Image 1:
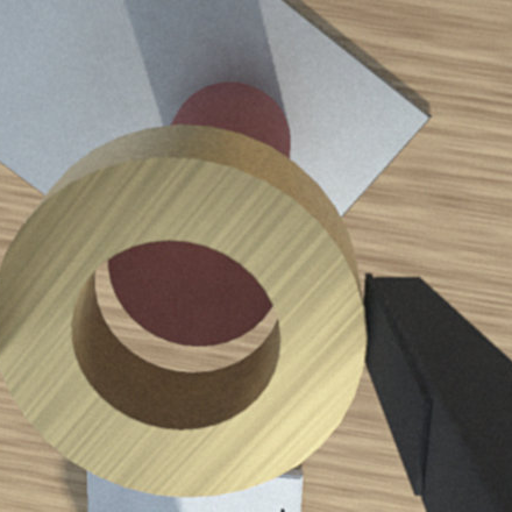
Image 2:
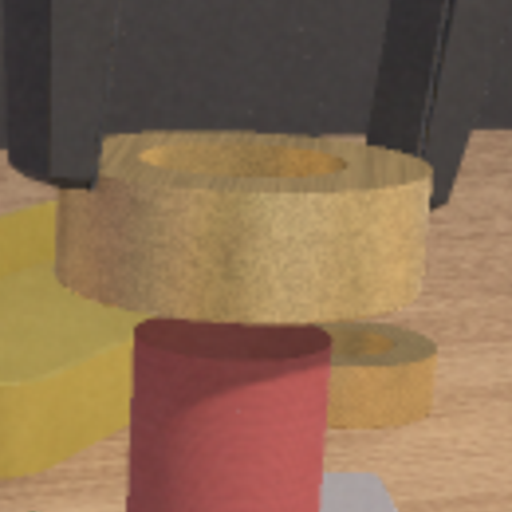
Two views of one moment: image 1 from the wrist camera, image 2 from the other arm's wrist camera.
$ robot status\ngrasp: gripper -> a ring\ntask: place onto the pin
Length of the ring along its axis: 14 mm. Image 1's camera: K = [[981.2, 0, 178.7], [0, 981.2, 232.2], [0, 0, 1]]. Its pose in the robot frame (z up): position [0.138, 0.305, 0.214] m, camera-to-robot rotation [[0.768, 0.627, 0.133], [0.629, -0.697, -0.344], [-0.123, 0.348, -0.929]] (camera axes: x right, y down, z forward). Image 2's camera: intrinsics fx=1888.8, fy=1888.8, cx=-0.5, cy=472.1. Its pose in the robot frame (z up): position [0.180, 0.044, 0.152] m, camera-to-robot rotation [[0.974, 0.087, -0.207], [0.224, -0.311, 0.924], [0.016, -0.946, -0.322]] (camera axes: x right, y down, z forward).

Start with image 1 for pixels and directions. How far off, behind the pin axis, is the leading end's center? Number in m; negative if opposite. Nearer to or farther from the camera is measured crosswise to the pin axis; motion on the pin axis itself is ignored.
+0.0001
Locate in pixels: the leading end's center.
(188, 288)
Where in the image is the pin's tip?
(194, 267)
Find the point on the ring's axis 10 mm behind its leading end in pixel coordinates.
(178, 323)
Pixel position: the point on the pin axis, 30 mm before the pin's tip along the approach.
(162, 379)
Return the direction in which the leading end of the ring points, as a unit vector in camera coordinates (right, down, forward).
[0.12, -0.35, 0.93]
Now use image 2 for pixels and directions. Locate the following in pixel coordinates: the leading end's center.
(235, 280)
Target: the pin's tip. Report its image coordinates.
(232, 334)
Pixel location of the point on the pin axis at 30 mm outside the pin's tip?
(247, 73)
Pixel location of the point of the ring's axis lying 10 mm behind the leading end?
(241, 194)
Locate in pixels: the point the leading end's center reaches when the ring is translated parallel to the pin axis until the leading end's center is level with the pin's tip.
(232, 334)
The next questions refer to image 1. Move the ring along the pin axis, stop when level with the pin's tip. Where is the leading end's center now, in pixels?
(193, 268)
